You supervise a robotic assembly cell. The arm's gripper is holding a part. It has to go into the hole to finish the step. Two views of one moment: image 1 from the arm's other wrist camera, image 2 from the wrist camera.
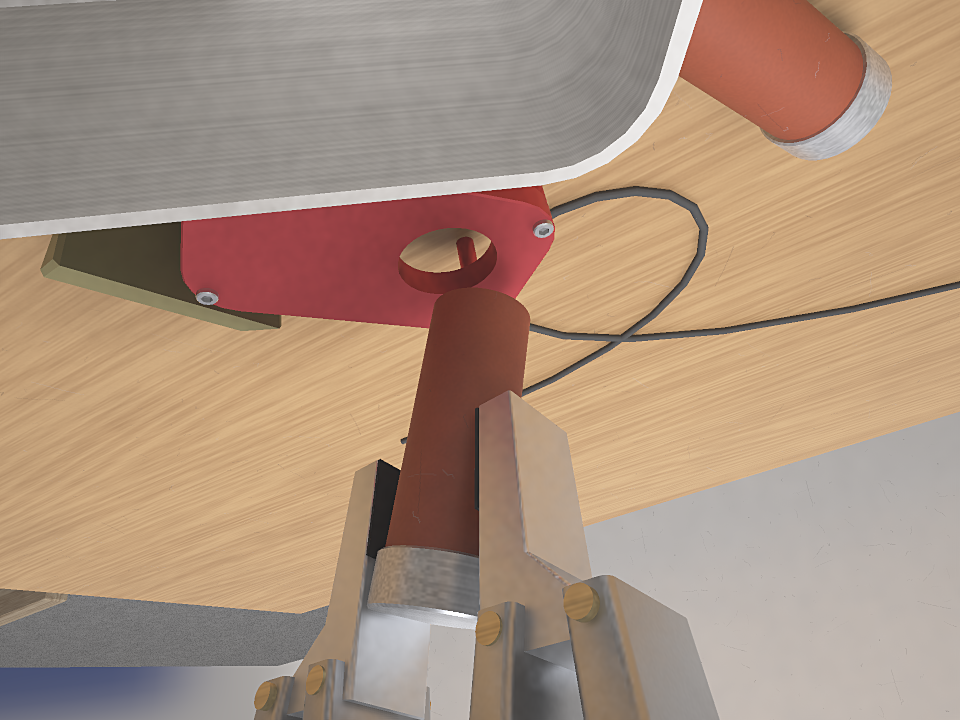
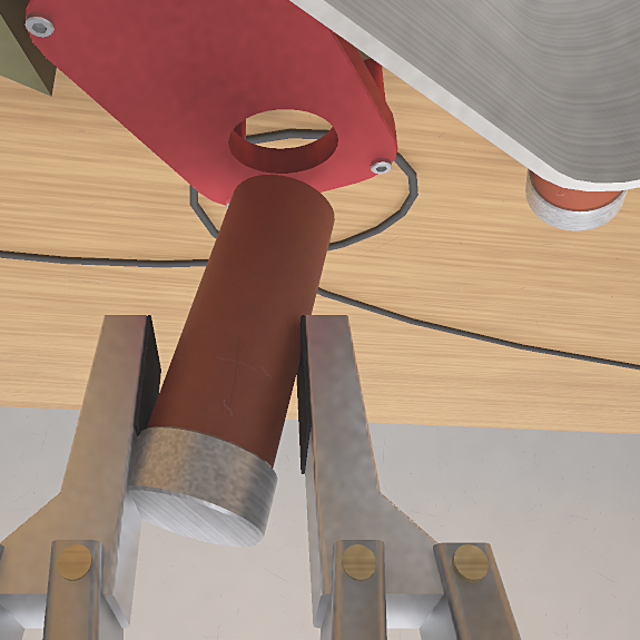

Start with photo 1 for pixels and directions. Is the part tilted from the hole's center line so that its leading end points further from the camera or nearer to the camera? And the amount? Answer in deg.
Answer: 1° nearer
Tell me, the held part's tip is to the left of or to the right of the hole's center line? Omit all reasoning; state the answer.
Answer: Right
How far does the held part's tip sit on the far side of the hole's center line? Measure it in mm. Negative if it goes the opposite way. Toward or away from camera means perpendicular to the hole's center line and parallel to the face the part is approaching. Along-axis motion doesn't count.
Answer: 7.6
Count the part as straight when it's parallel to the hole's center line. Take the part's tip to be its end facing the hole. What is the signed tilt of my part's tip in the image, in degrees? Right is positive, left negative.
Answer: 17°
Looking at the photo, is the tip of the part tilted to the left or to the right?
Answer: To the right.
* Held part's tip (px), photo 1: (481, 315)
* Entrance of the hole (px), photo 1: (447, 263)
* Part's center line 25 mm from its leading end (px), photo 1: (465, 416)
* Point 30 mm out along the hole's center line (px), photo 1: (468, 376)
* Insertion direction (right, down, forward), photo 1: [-0.16, -0.85, 0.51]
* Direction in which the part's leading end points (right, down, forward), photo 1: [0.13, -0.88, 0.46]
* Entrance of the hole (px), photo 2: (283, 143)
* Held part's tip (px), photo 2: (282, 211)
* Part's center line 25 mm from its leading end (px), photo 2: (252, 309)
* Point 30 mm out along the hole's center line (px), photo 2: (286, 275)
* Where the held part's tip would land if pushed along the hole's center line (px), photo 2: (281, 168)
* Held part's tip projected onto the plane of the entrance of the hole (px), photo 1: (474, 279)
